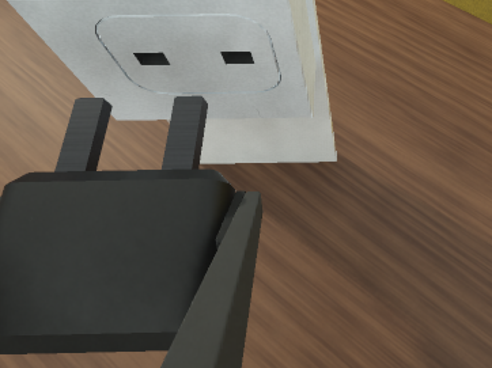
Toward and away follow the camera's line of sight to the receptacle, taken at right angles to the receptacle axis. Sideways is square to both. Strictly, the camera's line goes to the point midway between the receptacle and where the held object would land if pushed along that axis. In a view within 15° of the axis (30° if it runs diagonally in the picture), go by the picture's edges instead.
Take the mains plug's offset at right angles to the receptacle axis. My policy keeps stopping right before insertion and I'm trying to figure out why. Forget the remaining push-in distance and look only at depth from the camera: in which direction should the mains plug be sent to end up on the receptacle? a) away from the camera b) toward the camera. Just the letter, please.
a

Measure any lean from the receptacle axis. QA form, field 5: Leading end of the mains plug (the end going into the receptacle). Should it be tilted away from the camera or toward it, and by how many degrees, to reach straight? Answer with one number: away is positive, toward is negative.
6°

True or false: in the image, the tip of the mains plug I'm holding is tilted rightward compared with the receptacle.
False

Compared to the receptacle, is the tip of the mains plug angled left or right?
Left.

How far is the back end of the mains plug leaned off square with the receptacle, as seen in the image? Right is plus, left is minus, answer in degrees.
3°

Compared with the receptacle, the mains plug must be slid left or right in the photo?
Right

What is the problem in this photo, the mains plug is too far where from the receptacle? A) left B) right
A
